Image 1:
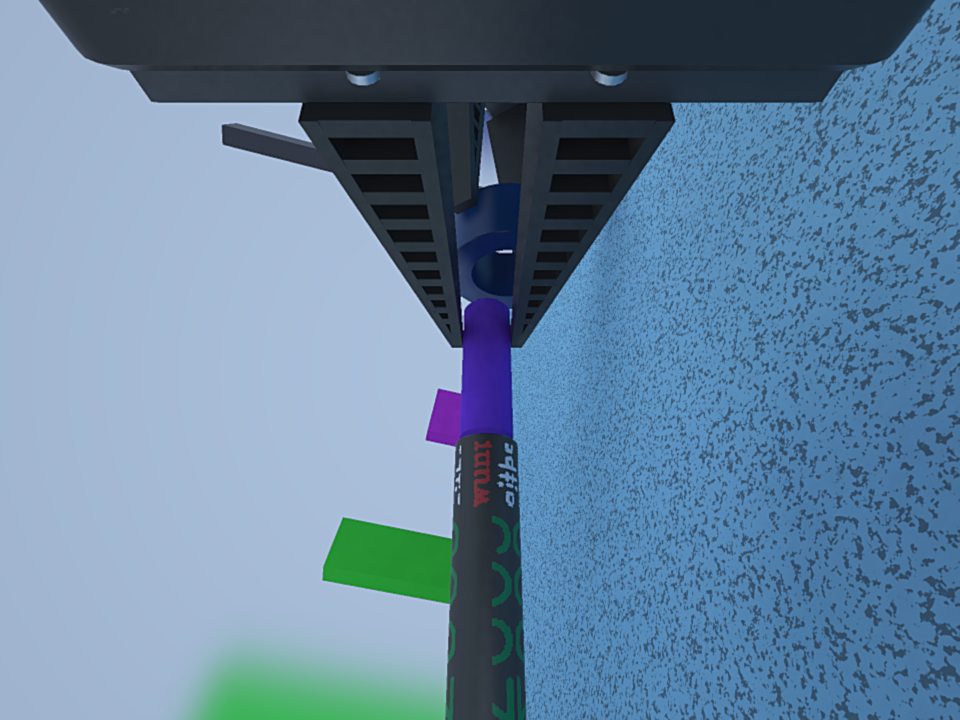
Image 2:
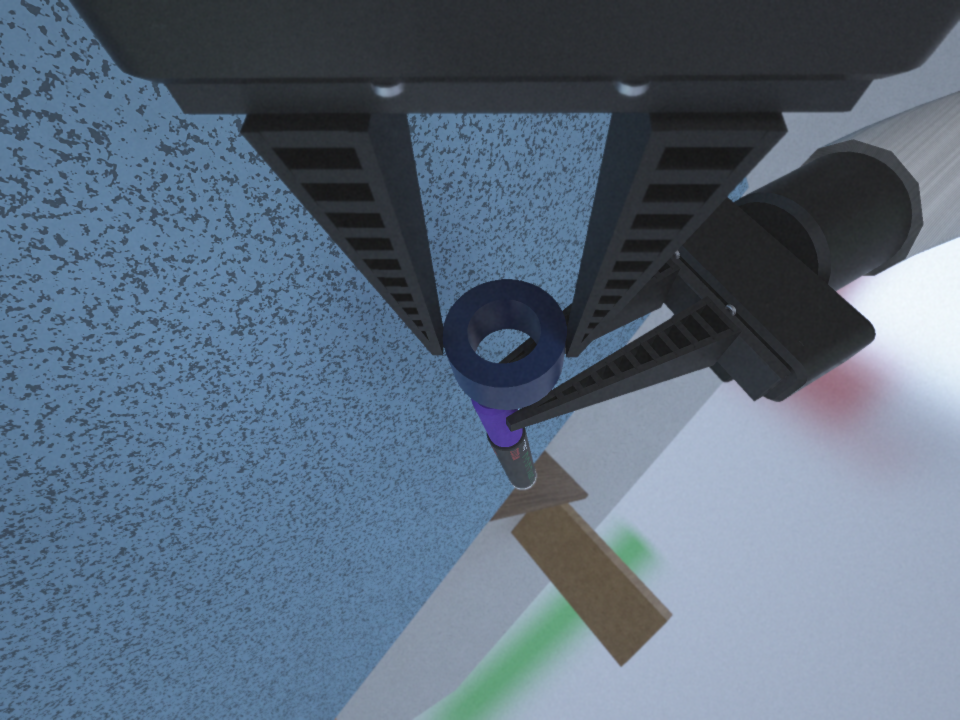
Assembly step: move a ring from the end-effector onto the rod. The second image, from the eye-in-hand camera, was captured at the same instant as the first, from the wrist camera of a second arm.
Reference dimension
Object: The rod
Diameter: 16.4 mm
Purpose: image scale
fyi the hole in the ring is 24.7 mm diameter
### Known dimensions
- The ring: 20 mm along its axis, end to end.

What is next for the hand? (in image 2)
Tilt the ring's back end 3° to the left, pivoting on its leading end. Move the ring 9.6 mm to the left and 9.7 mm nearer to the camera. Then push it straight on.
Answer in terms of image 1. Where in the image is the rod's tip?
(486, 308)
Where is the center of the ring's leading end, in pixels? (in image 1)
(507, 275)
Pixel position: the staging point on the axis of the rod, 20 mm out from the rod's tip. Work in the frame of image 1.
(487, 266)
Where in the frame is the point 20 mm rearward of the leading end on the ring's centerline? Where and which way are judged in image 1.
(506, 230)
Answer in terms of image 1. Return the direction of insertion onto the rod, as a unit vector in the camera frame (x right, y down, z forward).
[0.00, 0.87, -0.50]
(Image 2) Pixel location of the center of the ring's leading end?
(507, 357)
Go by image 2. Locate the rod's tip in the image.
(491, 393)
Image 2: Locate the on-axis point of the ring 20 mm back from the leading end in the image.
(503, 330)
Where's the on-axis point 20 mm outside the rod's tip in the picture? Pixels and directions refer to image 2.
(483, 372)
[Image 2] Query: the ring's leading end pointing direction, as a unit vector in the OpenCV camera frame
[0.09, 0.42, 0.90]
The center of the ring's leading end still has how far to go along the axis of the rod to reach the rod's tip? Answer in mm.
5.3 mm
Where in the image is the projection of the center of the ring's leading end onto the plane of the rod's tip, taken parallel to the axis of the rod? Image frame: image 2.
(508, 363)
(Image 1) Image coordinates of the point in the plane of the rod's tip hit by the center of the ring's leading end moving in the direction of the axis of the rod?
(507, 287)
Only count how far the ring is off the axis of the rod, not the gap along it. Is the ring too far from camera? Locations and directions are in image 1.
No
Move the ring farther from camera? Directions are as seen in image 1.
Yes
